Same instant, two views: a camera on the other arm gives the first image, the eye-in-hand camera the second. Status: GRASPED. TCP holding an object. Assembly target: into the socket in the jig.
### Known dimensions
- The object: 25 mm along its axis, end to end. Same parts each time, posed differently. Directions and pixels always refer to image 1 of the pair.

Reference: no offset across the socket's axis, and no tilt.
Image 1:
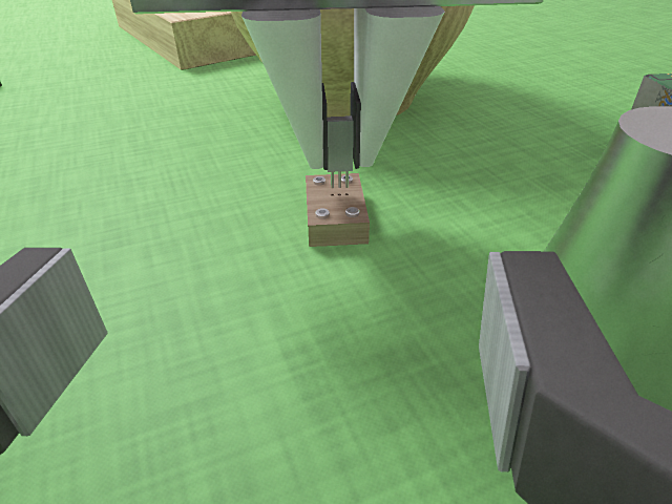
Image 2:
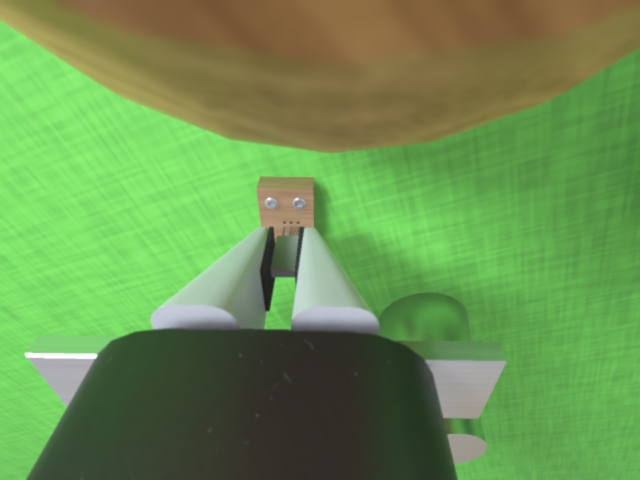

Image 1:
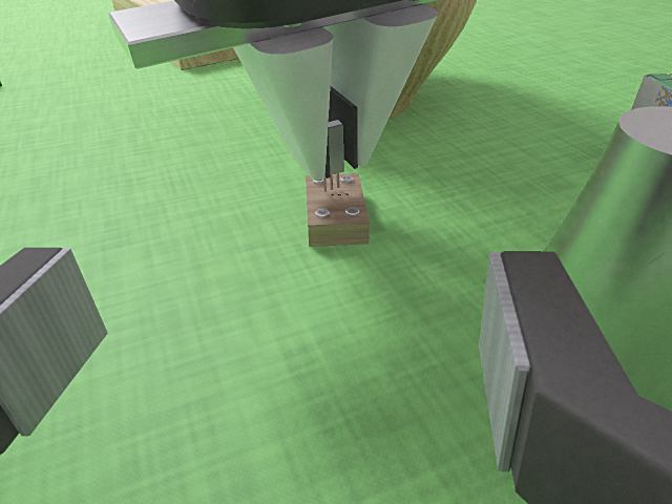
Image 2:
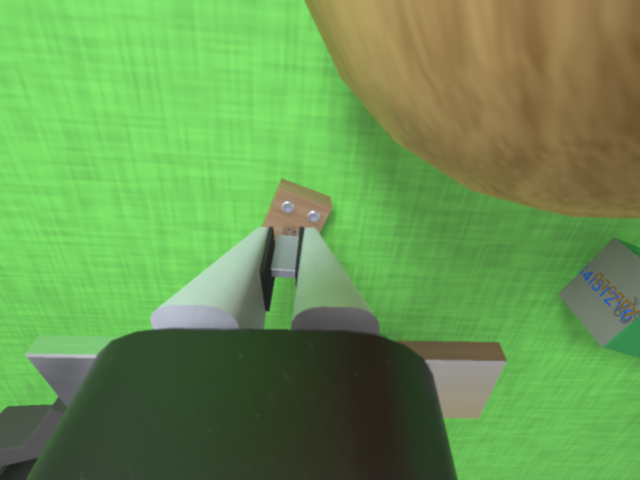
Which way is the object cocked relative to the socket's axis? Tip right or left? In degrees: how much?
Right, 2 degrees
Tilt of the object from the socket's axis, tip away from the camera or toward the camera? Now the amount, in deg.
Away, 5 degrees
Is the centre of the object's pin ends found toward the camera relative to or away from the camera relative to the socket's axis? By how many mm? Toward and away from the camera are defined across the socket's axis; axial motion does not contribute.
Away, 1.7 mm
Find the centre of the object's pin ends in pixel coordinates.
(331, 189)
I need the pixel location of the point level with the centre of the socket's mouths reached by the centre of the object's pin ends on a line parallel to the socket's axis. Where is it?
(331, 192)

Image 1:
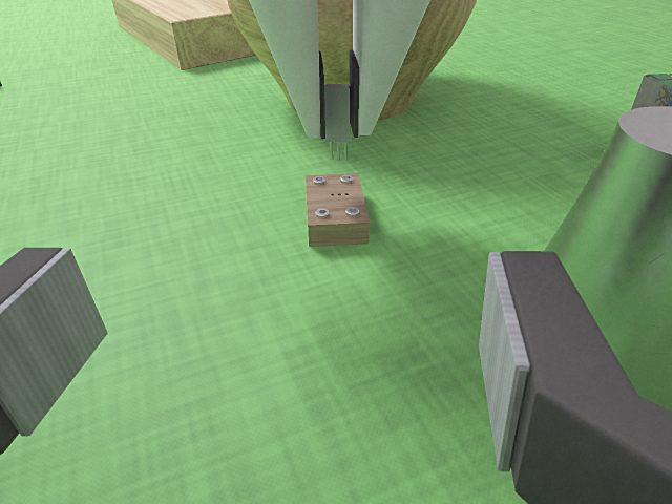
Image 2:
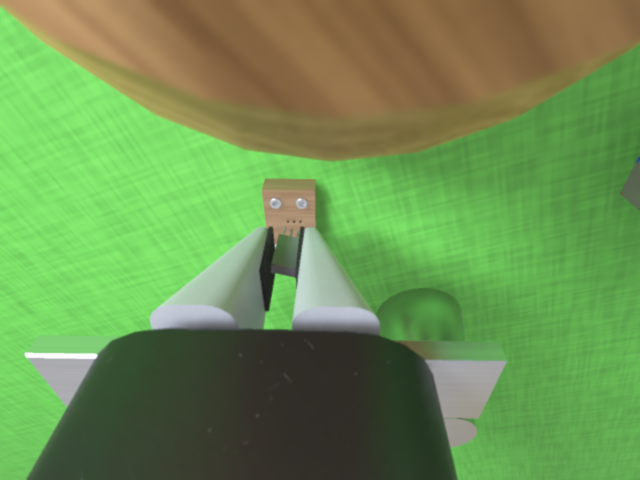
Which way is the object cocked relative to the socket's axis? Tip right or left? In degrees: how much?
Right, 1 degree
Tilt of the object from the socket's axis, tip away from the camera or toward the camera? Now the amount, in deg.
Toward, 4 degrees
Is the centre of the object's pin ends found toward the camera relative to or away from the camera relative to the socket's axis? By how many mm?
Away, 4.5 mm
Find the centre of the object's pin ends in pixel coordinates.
(339, 159)
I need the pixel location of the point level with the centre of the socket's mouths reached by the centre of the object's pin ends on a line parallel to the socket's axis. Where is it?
(339, 188)

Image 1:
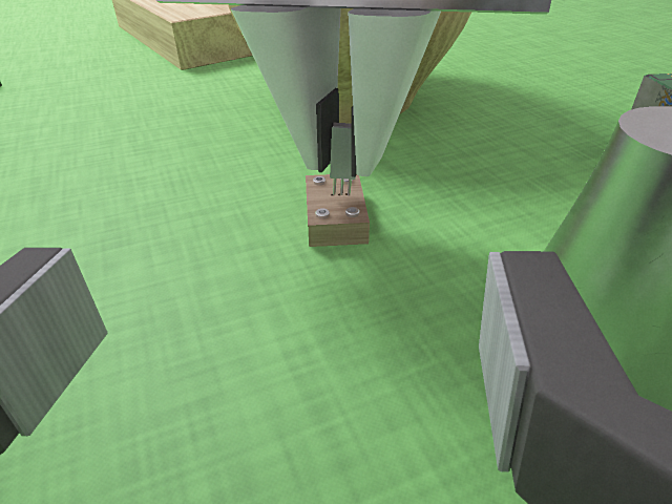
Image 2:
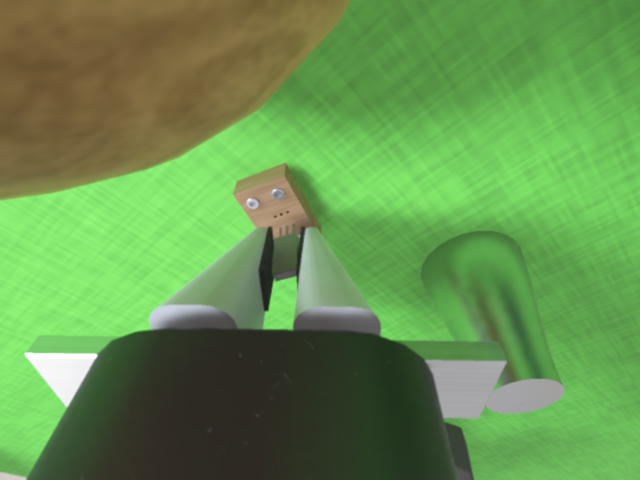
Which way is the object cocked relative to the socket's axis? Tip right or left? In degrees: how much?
Left, 3 degrees
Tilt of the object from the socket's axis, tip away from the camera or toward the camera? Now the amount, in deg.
0 degrees
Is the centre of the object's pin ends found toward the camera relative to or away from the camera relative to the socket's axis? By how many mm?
Toward, 3.9 mm
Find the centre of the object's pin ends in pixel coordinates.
(341, 194)
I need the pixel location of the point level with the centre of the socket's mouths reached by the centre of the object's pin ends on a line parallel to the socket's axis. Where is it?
(341, 200)

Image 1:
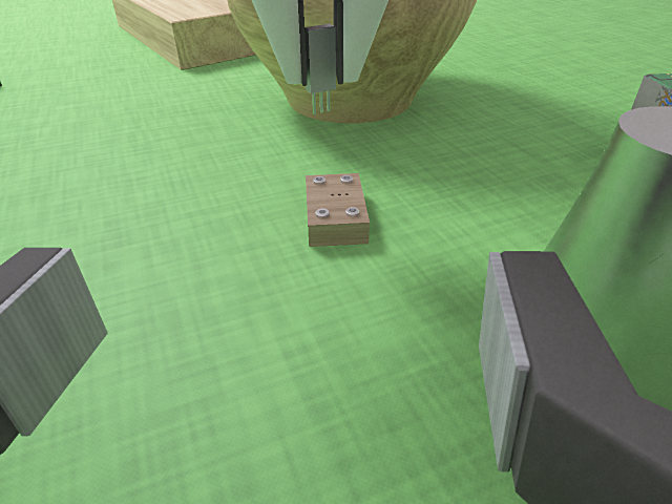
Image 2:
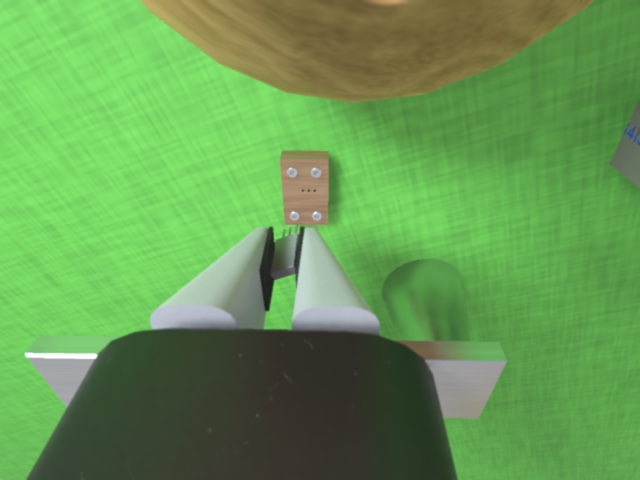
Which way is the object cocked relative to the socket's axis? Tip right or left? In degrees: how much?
0 degrees
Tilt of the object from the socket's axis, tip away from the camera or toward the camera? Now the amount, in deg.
0 degrees
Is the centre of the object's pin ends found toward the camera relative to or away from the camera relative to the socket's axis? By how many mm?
Away, 1.0 mm
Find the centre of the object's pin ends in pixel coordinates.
(321, 112)
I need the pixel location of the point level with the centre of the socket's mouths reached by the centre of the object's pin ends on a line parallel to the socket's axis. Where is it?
(323, 193)
